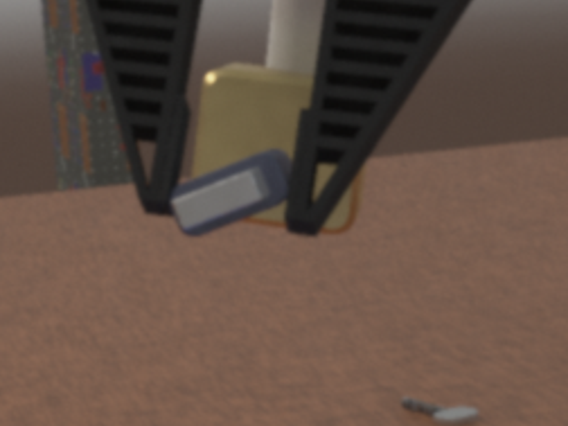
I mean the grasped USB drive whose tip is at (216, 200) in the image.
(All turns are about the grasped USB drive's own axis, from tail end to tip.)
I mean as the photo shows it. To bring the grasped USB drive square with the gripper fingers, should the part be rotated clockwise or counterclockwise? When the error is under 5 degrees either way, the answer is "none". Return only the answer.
clockwise

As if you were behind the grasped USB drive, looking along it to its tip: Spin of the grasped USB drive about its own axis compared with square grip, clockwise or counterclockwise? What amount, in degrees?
clockwise, 29 degrees

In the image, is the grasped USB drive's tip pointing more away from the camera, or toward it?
toward

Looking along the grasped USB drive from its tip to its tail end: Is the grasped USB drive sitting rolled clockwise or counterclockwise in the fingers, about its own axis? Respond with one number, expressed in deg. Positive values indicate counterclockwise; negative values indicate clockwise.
29
